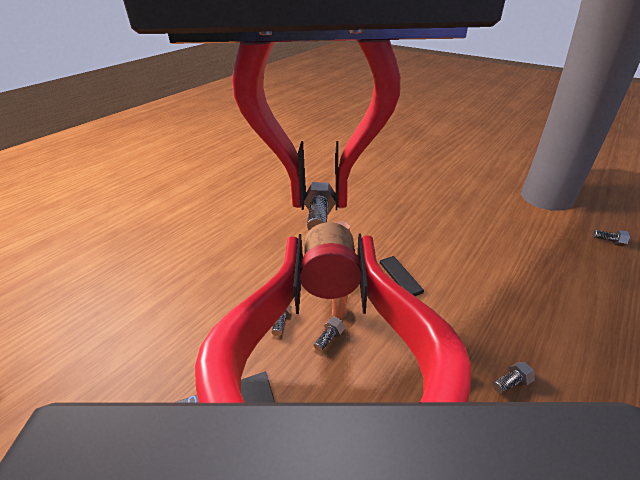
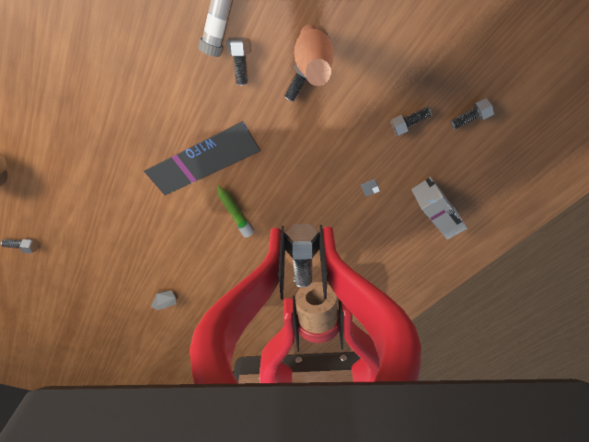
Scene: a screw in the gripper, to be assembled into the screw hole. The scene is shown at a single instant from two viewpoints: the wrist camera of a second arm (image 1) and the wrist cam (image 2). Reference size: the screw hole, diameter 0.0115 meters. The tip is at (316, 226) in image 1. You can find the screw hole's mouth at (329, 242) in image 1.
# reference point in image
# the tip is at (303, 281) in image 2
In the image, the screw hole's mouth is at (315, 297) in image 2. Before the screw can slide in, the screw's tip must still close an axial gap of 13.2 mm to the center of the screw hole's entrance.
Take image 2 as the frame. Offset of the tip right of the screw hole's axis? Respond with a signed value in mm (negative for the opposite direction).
-5.8
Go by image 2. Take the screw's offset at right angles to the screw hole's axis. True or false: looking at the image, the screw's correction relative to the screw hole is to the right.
True
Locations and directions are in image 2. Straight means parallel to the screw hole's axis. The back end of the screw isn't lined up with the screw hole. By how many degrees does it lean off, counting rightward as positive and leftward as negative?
+4.5°
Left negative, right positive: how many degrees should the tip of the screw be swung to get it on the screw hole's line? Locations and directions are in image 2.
4.5°
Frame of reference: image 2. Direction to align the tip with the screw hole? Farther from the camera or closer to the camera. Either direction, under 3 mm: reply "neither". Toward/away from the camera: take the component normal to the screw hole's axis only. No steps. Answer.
neither
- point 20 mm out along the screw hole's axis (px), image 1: (327, 218)
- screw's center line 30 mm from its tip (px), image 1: (320, 196)
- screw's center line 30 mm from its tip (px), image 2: (302, 236)
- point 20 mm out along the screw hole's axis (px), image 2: (313, 271)
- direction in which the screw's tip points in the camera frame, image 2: [0.03, 0.81, 0.58]
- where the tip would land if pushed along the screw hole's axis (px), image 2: (305, 297)
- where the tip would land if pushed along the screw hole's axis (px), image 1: (316, 242)
